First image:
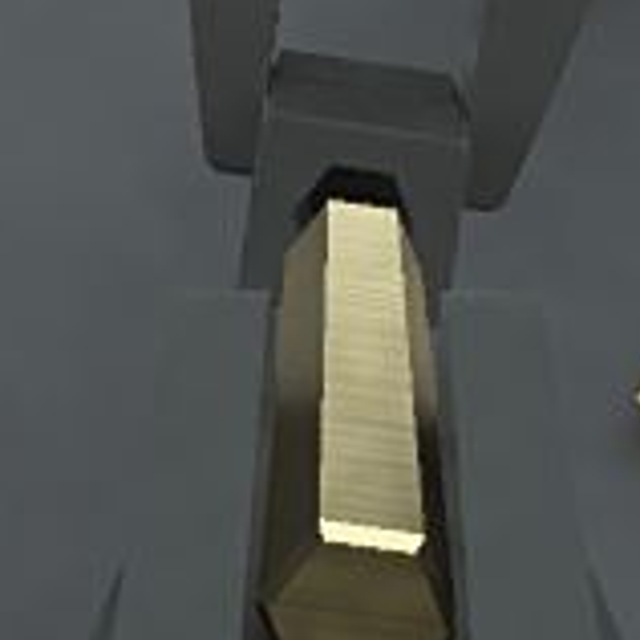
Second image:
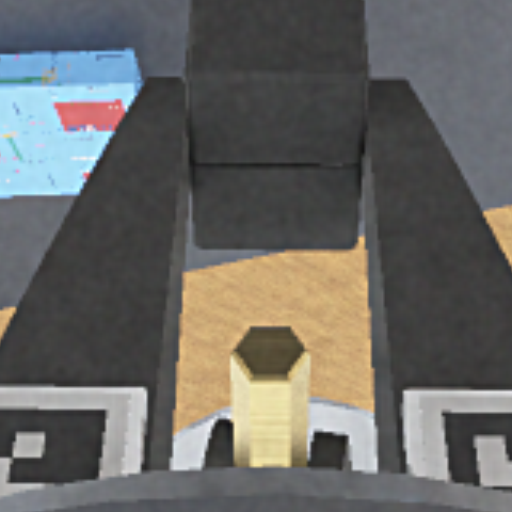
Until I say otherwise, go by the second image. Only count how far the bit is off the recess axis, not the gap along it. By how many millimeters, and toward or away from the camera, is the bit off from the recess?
3.9 mm toward the camera.
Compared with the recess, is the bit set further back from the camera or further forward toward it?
Further forward
